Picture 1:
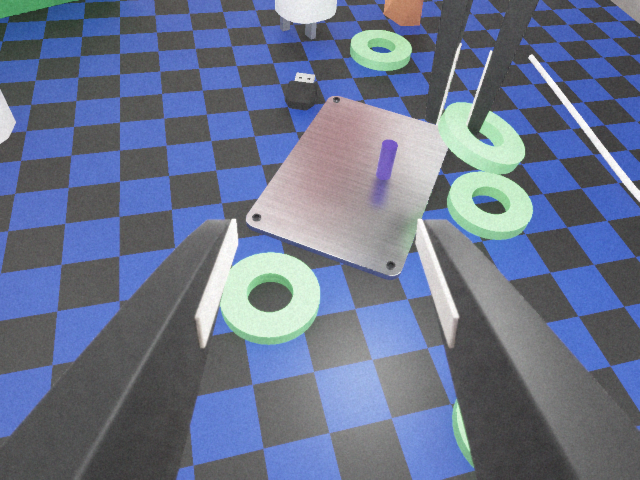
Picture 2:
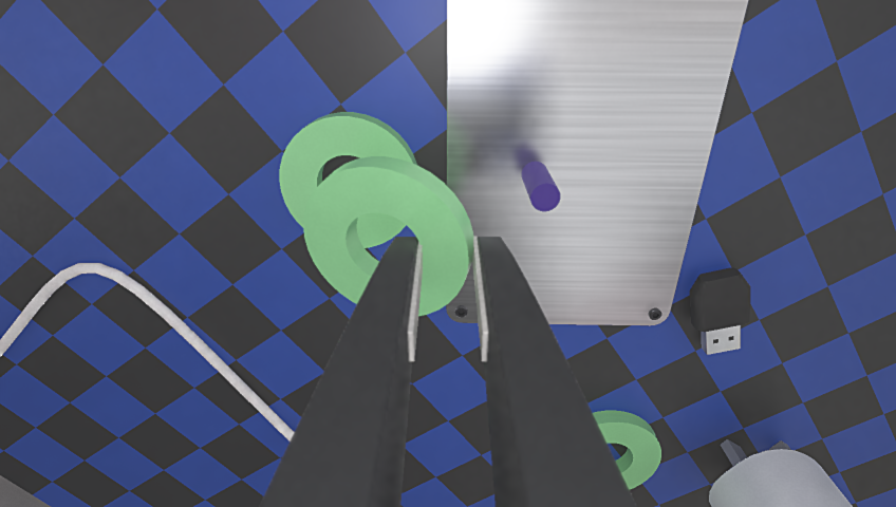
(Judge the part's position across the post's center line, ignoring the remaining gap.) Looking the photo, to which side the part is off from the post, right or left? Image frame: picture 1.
Right

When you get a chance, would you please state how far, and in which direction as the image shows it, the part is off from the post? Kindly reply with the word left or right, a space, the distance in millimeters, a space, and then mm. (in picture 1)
right 41 mm

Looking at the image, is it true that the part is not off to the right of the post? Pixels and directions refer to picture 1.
No

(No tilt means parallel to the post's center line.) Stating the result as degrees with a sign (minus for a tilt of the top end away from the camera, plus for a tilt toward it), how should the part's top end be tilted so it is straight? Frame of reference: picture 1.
+6°

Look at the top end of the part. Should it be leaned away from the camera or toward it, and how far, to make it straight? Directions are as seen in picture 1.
Toward the camera, 6 degrees

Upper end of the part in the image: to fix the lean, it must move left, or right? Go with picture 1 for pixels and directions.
left

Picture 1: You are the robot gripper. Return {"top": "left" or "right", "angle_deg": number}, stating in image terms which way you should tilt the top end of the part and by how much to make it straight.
{"top": "left", "angle_deg": 14}

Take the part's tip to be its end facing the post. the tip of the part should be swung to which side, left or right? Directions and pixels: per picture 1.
right
